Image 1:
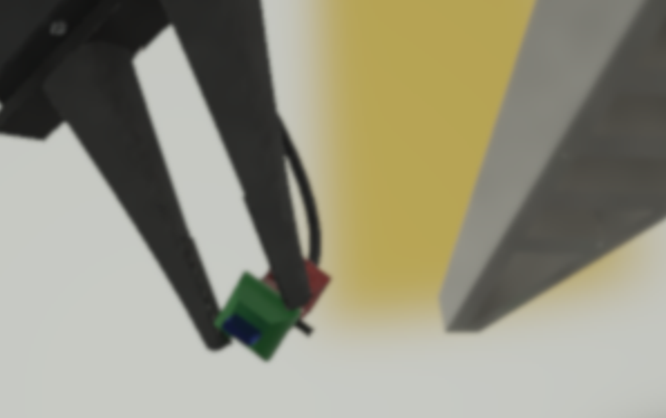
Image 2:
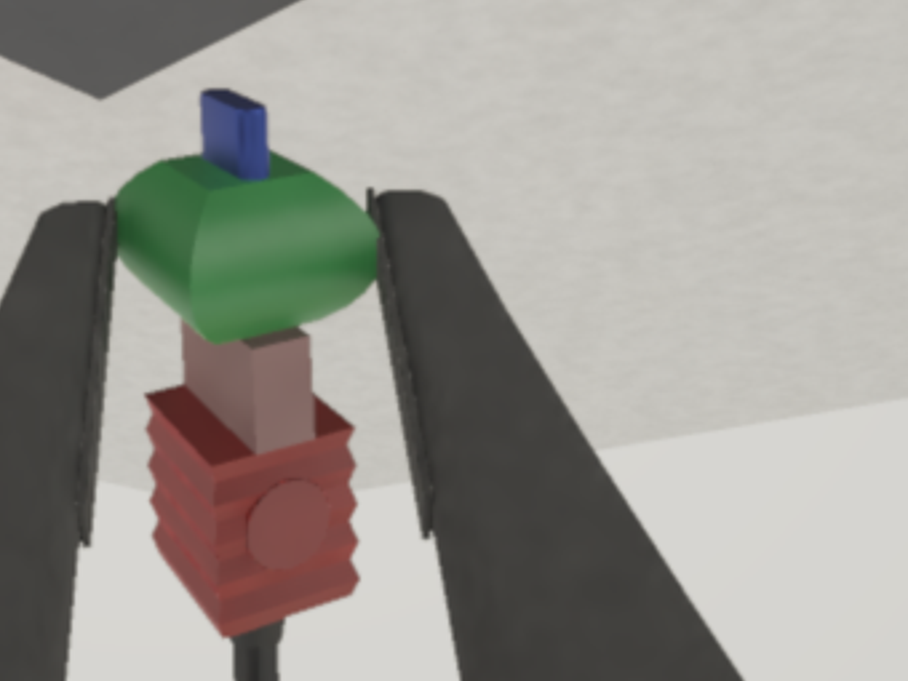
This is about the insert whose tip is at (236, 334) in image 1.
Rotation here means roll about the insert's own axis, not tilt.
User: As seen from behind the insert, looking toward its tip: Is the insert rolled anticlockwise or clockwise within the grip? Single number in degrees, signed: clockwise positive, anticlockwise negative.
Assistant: 26

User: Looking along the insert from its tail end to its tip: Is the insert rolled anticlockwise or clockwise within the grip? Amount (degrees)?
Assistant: Clockwise, 26°

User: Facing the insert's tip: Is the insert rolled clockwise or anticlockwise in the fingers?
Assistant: Anticlockwise
